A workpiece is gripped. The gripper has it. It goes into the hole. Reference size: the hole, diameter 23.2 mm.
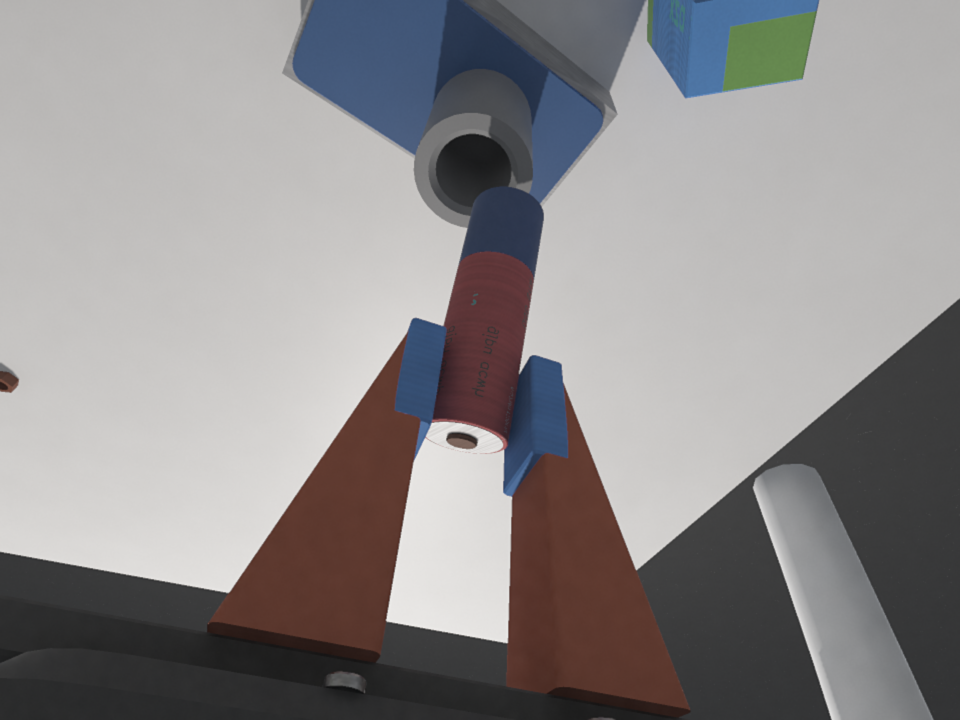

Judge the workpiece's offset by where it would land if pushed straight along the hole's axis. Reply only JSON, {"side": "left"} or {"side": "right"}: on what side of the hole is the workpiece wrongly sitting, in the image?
{"side": "right"}

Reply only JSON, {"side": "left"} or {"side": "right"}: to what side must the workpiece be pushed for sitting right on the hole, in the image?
{"side": "left"}

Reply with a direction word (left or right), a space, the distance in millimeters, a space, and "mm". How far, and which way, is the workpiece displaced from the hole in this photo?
right 11 mm

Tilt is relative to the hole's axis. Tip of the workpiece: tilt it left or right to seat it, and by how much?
Left by 5°

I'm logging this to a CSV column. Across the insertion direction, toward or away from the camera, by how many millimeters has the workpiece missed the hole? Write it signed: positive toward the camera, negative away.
-5

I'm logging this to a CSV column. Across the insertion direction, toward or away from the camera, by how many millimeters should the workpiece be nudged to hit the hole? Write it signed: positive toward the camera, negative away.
5

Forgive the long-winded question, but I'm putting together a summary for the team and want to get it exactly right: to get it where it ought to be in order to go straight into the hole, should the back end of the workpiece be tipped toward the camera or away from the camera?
Toward
